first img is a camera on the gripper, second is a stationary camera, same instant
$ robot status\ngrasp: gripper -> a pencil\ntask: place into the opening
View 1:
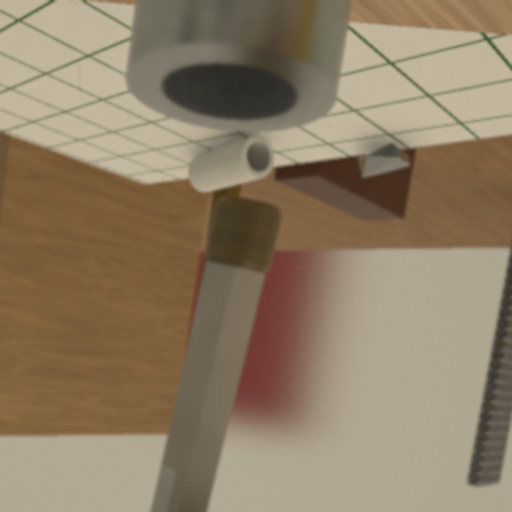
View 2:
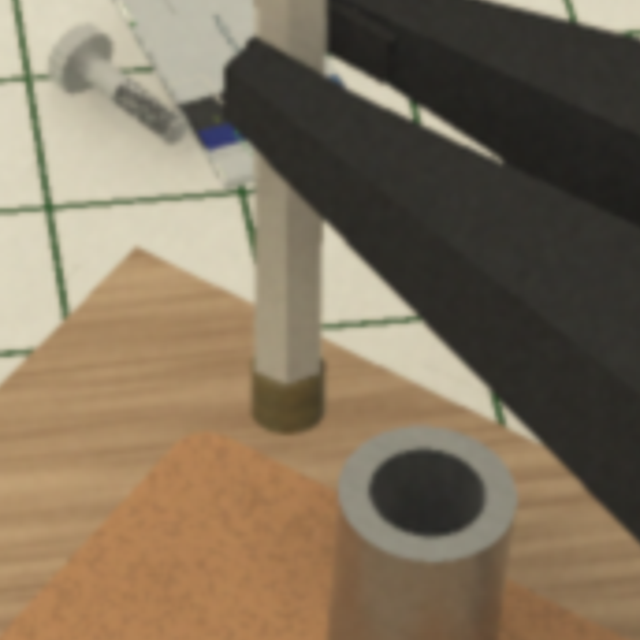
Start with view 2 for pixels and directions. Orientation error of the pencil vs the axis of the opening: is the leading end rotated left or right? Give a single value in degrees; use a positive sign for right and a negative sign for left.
+3
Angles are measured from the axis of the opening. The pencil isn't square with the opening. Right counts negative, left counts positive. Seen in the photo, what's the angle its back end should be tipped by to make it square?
-3°
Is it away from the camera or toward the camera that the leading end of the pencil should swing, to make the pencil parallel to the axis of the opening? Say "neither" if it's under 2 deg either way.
Away
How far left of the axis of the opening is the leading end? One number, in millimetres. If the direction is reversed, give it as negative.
+21
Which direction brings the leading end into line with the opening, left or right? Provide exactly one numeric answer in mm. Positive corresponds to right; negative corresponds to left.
+21
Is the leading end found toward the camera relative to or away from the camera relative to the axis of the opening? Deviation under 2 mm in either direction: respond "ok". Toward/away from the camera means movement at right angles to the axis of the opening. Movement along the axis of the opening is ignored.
Away
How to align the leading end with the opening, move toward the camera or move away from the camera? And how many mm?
5 mm toward
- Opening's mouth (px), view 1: [228, 94]
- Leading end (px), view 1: [250, 202]
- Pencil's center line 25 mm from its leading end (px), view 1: [214, 357]
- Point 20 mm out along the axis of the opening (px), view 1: [204, 258]
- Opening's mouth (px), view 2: [427, 492]
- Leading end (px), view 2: [287, 415]
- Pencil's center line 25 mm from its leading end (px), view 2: [288, 277]
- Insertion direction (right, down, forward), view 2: [-0.02, 0.73, 0.68]
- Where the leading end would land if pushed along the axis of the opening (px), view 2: [285, 452]
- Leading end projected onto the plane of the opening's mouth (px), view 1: [258, 152]
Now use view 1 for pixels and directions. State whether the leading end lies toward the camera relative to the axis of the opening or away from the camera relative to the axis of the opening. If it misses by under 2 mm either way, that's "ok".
Away
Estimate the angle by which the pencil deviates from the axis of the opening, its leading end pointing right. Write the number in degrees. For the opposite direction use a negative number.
+5
